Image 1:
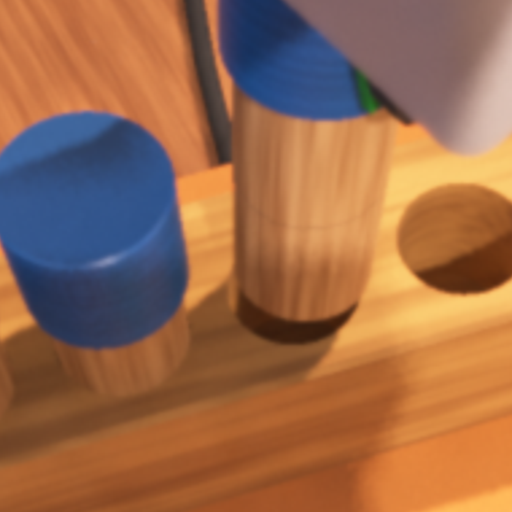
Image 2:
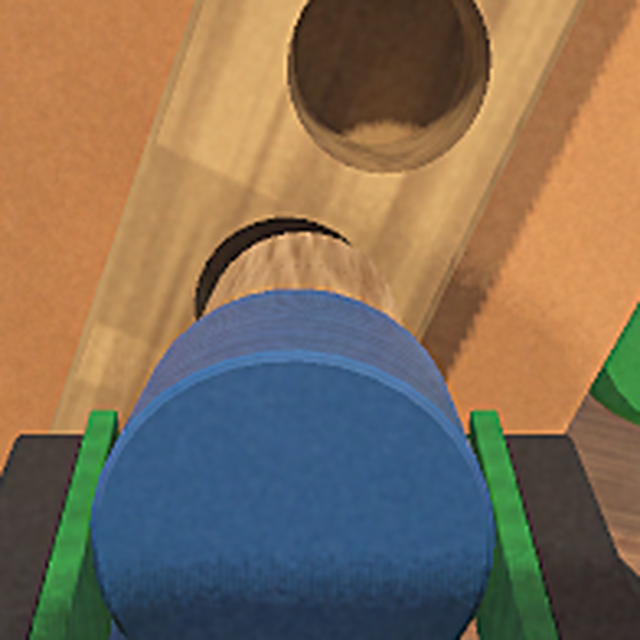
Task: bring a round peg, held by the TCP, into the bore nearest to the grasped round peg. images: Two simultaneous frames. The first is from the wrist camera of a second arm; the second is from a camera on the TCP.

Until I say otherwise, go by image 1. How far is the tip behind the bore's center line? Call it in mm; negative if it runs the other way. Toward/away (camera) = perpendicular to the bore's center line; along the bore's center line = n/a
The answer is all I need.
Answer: -1.4
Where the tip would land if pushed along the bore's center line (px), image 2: x=303, y=310
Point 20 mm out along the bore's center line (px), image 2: x=280, y=367
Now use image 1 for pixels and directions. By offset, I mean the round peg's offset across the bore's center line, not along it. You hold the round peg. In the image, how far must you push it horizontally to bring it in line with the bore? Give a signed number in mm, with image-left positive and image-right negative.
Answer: +1.3 mm
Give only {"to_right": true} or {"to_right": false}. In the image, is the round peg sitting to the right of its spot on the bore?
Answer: {"to_right": true}
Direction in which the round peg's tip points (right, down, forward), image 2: [0.02, -0.38, 0.93]
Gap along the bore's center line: 8.0 mm
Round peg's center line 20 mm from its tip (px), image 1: x=311, y=161
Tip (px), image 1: x=302, y=261
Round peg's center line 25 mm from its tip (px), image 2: x=299, y=396
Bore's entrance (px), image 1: x=294, y=286
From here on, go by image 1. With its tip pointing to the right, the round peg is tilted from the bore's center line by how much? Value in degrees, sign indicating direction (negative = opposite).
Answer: -3.1
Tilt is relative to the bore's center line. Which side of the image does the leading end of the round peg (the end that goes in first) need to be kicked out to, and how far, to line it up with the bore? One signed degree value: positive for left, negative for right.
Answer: -3.1°
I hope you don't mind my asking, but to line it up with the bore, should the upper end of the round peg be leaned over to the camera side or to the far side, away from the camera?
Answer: Camera side
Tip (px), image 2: x=302, y=330
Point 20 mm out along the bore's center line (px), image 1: x=293, y=199
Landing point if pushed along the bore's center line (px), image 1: x=302, y=293
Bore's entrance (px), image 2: x=286, y=311
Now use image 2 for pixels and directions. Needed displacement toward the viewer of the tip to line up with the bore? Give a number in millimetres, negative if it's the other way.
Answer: -0.2
